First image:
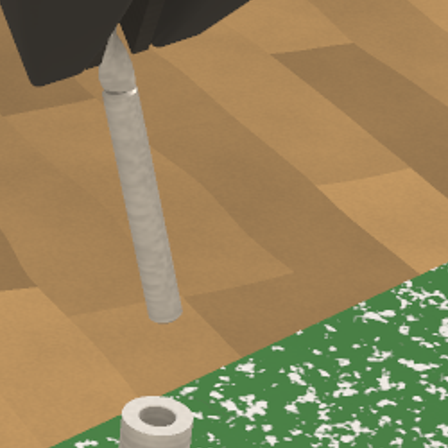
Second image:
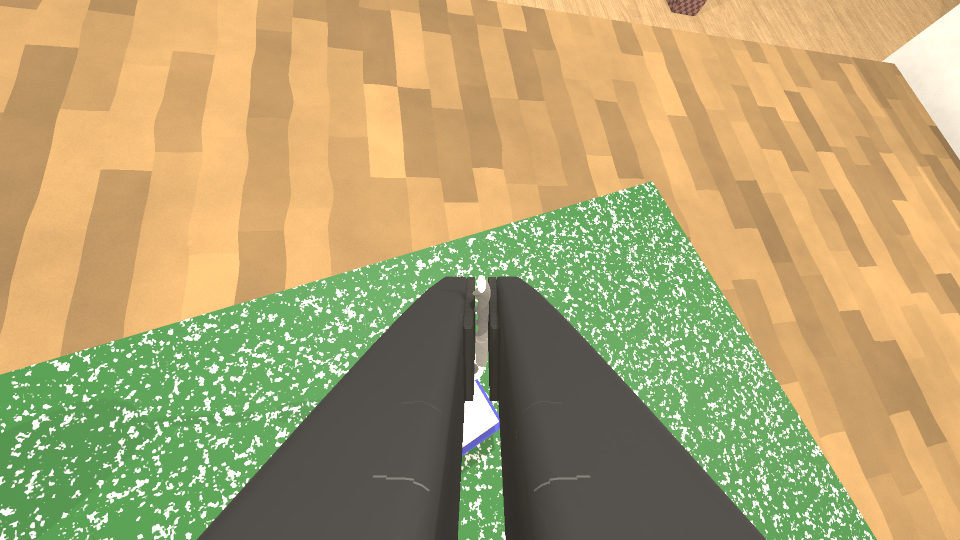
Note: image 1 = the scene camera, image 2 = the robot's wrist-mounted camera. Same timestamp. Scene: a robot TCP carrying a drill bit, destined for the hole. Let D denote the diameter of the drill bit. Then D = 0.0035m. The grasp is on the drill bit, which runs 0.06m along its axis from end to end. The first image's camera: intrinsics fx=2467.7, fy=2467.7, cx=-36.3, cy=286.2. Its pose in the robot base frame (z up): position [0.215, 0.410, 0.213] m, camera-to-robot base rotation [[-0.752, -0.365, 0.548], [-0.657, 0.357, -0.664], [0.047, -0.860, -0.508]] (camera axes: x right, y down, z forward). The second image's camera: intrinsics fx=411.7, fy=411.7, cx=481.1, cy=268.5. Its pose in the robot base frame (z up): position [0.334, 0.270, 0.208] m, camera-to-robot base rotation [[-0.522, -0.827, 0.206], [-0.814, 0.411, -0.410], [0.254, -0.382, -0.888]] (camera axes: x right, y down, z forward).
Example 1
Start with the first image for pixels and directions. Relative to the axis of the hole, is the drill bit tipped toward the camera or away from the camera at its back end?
Toward

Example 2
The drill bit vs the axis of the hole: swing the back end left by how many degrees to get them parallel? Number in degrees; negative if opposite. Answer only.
-15

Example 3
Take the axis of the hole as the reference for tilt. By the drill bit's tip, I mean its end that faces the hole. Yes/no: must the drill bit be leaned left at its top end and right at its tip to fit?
no
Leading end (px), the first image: [166, 316]
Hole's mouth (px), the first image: [157, 415]
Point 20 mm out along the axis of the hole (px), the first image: [174, 251]
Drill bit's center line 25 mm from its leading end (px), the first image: [122, 105]
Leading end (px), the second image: [481, 361]
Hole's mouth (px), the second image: [472, 368]
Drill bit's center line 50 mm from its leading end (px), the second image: [481, 303]
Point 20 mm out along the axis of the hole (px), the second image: [488, 357]
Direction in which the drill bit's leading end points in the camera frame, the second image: [0.00, 0.44, 0.90]
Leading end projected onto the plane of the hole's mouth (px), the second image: [472, 368]
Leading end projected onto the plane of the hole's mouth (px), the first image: [155, 415]

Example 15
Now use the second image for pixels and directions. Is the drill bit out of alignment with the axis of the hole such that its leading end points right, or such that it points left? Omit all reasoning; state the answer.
Right
